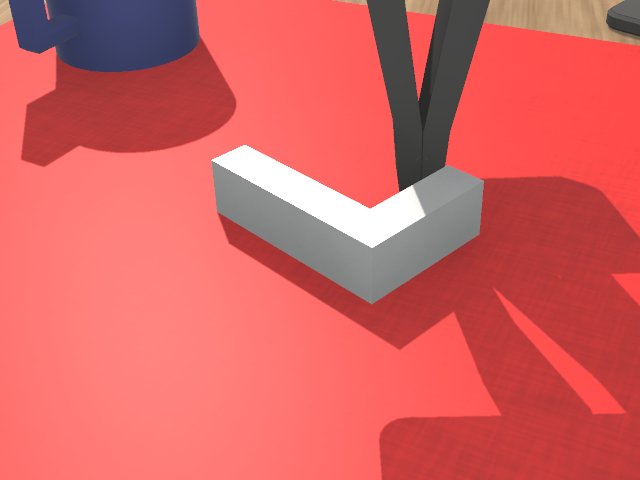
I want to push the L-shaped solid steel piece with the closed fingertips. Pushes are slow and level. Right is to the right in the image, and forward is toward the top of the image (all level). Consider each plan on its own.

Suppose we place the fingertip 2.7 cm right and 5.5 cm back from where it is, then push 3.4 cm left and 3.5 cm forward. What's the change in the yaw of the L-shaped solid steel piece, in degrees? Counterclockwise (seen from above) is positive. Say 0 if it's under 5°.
34

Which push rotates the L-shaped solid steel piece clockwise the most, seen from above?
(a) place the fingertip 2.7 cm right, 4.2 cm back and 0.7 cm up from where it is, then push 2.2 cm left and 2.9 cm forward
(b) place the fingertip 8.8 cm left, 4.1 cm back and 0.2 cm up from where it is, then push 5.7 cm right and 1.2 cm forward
(b)

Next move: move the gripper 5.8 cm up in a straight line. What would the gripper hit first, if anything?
Nothing
